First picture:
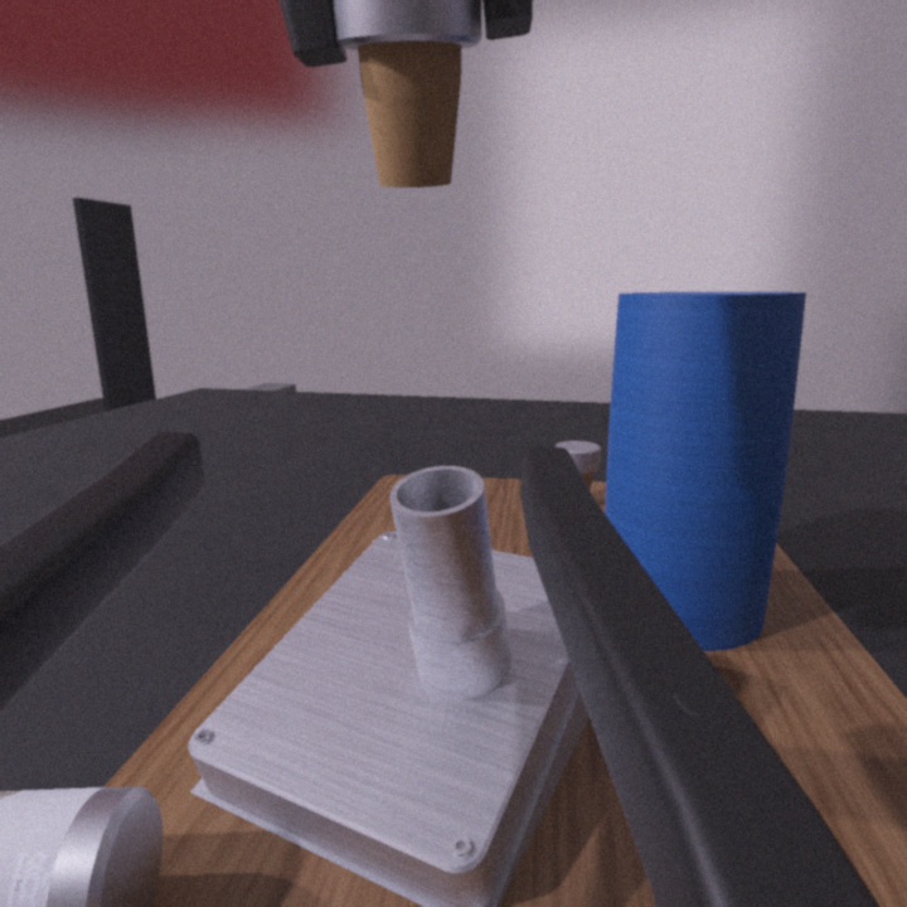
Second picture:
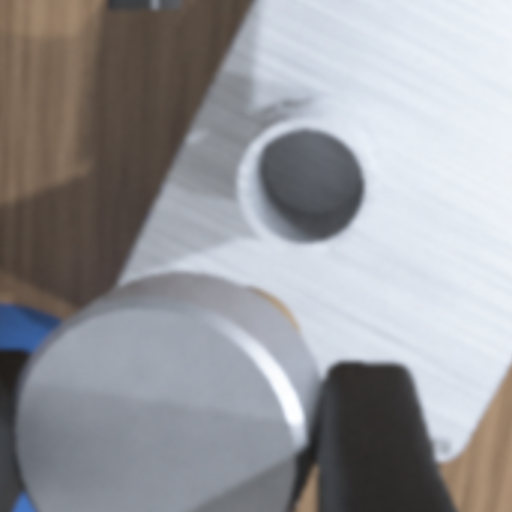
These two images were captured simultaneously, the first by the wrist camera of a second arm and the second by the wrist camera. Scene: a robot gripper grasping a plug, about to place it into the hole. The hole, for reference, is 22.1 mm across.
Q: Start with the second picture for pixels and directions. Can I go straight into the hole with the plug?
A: No. Swing the plug's tail end 6° right, pivoting on its tip. Move the plug 0.53 cm right and 1.17 cm up in the image. Then slide it straight in.
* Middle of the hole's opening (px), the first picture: [436, 489]
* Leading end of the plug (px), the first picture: [415, 183]
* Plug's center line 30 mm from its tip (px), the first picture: [409, 30]
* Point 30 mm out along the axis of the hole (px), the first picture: [420, 387]
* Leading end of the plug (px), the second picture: [240, 347]
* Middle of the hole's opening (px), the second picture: [306, 186]
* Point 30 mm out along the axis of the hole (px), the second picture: [298, 208]
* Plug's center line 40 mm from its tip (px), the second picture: [158, 442]
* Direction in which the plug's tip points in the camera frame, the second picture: [0.12, -0.26, 0.96]
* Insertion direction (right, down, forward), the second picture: [0.01, -0.28, 0.96]
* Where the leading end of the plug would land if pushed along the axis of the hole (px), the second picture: [278, 247]
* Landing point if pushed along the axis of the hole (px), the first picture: [455, 466]
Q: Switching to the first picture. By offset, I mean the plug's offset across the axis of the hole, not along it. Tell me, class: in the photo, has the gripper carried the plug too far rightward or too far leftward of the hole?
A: It has carried it too far rightward.
